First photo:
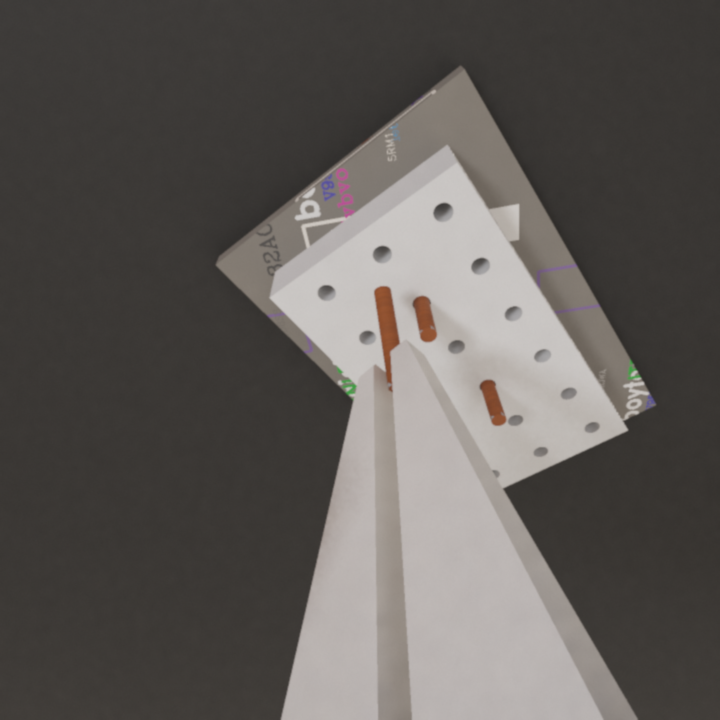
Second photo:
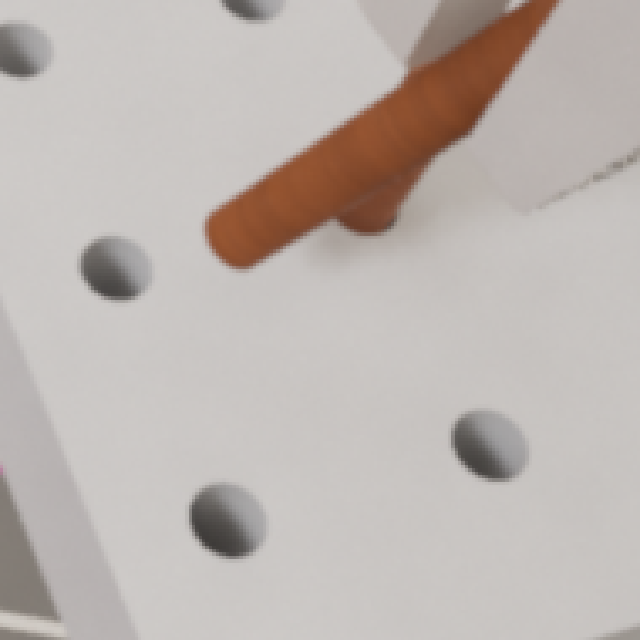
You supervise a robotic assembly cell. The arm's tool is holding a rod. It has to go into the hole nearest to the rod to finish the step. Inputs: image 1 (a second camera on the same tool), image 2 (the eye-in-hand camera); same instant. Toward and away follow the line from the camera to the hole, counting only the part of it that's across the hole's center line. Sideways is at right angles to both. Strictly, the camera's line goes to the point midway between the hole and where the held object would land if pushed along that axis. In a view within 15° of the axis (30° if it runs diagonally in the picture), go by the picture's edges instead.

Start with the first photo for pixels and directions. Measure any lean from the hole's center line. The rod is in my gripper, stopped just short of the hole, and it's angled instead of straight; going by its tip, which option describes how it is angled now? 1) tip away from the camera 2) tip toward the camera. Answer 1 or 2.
2
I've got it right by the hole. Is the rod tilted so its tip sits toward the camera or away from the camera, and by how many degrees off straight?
Tip toward the camera, 21°
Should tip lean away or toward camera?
away
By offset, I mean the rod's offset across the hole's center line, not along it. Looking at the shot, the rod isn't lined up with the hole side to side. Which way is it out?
Left
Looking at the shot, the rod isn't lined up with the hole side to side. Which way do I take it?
Right
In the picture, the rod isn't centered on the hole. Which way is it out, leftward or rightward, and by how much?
Leftward, 1.2 mm
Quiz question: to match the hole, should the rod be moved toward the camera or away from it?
Toward it
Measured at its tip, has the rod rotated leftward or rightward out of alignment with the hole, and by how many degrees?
Leftward, 2°
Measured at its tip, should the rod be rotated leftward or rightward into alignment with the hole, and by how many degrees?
Rightward, 2°
